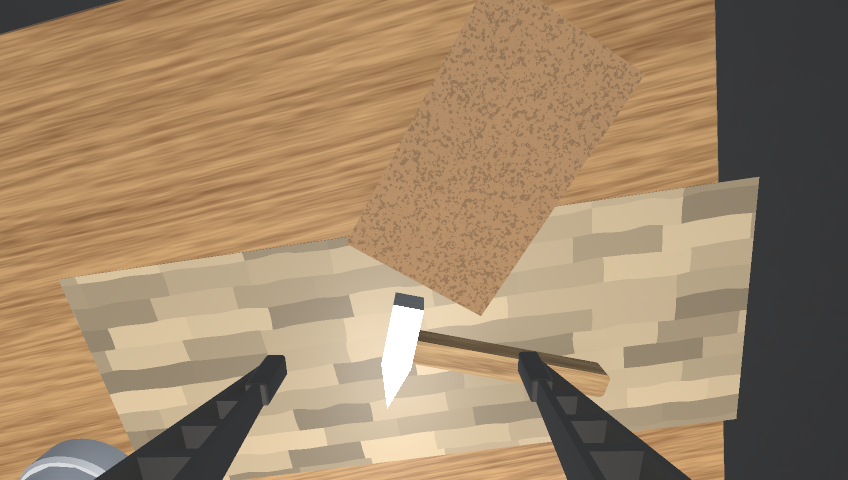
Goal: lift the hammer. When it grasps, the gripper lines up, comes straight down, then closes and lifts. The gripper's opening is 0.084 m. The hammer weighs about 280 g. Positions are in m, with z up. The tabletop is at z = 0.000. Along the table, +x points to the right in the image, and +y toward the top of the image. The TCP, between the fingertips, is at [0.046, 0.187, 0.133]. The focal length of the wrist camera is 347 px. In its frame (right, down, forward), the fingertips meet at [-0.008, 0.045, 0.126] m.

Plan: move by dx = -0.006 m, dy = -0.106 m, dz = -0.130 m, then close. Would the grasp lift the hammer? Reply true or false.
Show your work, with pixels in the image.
Open fingertips: [353, 382] and [458, 381]
Their height above the table: 0.004 m
Way in: clear.
The fingers overlap it by 0.018 m from their tips.
Width at the pads: 0.007 m
Once gripped, the pads press on it about 15° from head-on.
Weight: about 280 g
Center of mass: [412, 344], 0.042 m horizontally from the middle of where it's gripped
The pads can hold that.
Answer: true
